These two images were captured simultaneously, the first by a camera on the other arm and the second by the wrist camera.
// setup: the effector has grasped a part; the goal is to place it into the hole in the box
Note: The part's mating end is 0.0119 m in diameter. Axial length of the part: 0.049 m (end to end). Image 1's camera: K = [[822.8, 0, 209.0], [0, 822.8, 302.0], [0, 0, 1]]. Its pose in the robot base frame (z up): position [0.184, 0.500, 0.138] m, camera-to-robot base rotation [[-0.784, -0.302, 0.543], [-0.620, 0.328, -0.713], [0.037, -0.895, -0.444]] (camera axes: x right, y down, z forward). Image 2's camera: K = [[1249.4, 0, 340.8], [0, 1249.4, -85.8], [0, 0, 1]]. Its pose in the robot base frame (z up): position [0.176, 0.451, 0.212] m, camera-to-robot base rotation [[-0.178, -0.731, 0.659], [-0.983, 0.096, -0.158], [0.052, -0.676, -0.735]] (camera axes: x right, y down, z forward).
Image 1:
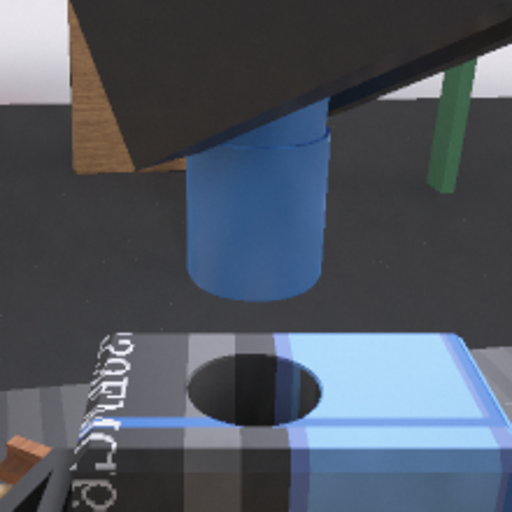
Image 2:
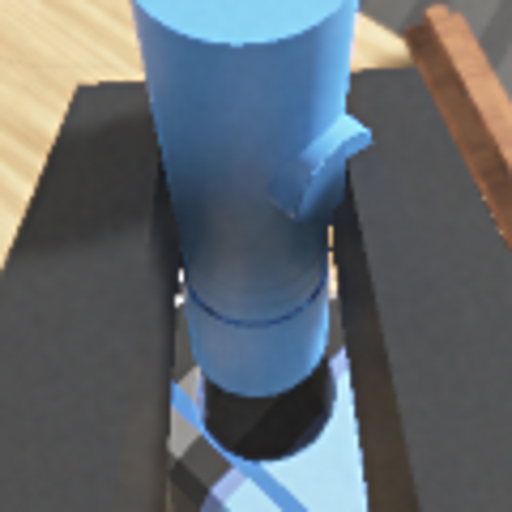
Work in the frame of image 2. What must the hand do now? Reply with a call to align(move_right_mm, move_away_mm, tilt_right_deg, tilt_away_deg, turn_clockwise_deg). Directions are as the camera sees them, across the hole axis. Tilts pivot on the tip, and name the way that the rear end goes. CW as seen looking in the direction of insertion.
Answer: align(0.4, -0.1, 0, 0, 0)
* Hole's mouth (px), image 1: [254, 387]
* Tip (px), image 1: [253, 273]
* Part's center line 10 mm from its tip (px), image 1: [257, 165]
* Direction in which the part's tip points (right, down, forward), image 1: [0.00, 0.90, 0.44]
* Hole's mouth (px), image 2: [265, 391]
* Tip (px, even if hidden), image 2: [258, 331]
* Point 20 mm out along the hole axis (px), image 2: [261, 287]
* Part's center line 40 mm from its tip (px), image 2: [247, 43]
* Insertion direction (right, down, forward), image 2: [-0.03, 0.70, 0.72]
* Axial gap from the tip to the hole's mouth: 12.1 mm
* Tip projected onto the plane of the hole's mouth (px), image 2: [260, 391]
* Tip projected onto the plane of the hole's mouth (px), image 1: [250, 388]
